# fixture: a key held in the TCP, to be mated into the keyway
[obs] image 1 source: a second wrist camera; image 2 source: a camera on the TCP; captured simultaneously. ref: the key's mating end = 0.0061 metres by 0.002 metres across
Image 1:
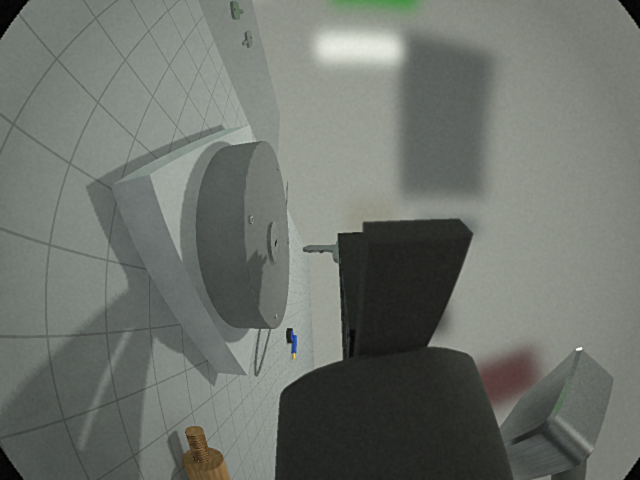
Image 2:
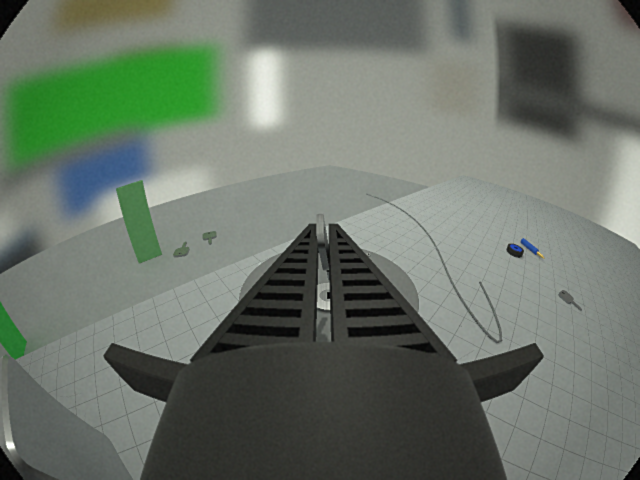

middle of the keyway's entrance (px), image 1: (275, 242)
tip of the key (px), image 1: (303, 249)
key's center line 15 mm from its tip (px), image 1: (327, 249)
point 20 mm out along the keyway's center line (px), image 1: (307, 241)
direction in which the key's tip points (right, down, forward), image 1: [-0.95, 0.01, 0.30]
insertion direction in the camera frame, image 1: [-1.00, 0.05, 0.01]
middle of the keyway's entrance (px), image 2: (328, 295)
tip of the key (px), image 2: (330, 280)
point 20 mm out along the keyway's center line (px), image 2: (329, 269)
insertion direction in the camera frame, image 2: [0.00, 0.88, 0.47]
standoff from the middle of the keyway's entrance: 17.8 mm
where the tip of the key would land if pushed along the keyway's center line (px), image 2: (330, 303)
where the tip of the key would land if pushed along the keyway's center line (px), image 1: (274, 250)
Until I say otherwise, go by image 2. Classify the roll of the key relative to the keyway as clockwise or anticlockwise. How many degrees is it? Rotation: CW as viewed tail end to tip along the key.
Unclear from this view: somewhere between 7° clockwise and 31° anticlockwise. A closer look or another angle would help.
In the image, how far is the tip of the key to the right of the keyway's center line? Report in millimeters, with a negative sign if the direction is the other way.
0.8
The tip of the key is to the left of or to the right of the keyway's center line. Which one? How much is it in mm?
right, 0.8 mm
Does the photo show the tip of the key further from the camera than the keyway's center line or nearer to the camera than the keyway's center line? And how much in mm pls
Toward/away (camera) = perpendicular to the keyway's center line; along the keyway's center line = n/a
nearer, 7.9 mm
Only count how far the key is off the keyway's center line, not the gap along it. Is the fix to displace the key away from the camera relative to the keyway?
Yes
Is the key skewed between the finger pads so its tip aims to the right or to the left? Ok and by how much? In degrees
right, 8°
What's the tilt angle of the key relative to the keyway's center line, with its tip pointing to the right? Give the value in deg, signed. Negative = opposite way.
7
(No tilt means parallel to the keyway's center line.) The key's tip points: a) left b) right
b
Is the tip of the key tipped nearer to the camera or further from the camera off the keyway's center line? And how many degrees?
further, 16°
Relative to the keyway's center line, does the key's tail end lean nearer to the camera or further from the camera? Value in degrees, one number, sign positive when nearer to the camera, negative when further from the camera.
16
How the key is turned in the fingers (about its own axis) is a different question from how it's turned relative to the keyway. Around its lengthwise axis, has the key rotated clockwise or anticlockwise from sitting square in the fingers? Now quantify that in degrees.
Hard to tell from this view: somewhere between 9° clockwise and 29° anticlockwise. I'd look again from closer, or from another side.
